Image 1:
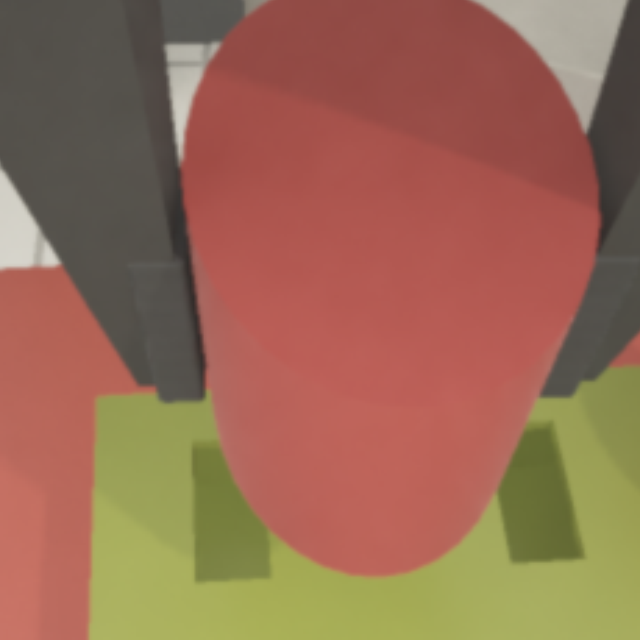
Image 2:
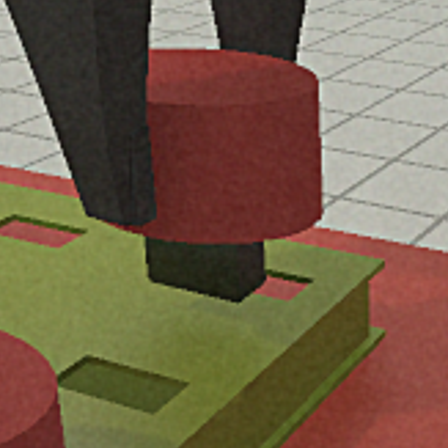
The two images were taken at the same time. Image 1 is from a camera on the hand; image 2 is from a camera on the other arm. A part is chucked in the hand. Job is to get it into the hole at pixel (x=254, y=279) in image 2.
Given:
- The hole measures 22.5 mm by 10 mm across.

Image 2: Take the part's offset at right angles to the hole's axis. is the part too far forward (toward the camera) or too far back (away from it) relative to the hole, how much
too far forward, 12.9 mm

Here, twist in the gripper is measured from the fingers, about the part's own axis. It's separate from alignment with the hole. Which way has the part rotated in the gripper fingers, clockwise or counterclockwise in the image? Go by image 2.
Counterclockwise

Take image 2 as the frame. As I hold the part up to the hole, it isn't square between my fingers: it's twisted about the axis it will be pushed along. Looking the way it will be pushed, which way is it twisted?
Counterclockwise

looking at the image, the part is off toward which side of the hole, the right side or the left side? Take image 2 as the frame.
the left side

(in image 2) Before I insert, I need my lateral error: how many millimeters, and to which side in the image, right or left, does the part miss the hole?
9.1 mm, left

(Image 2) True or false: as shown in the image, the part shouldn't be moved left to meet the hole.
True
